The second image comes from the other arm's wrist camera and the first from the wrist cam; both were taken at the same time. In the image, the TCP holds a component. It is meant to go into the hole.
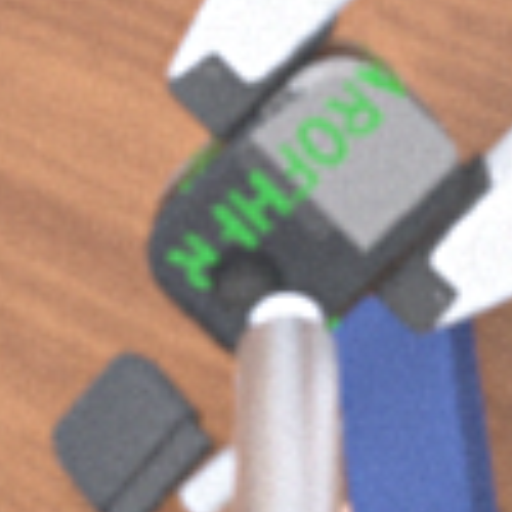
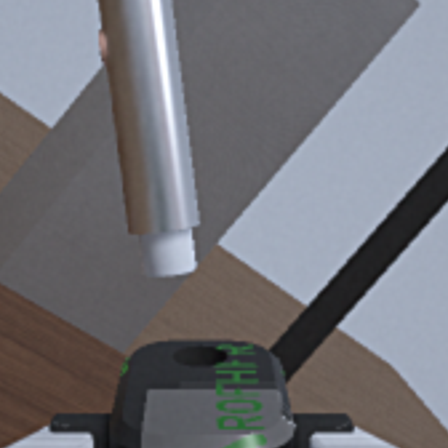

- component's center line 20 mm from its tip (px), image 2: [148, 109]
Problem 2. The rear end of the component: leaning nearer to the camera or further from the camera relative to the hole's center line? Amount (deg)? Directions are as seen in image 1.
11 degrees further
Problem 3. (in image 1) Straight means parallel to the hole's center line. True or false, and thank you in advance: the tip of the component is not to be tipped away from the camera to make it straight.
False
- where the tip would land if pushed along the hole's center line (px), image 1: [286, 292]
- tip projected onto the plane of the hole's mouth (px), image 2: [170, 361]
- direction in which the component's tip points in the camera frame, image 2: [0.12, 0.99, 0.09]
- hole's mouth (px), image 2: [200, 356]
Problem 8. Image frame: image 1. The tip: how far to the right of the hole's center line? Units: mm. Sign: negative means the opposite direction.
+4
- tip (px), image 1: [287, 327]
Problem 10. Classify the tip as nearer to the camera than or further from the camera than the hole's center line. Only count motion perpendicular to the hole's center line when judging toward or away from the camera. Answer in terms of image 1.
further
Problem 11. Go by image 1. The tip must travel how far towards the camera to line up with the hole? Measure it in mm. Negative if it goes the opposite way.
+1
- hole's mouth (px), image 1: [245, 279]
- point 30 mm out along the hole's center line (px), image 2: [201, 121]
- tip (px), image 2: [169, 272]
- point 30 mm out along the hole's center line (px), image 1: [238, 376]
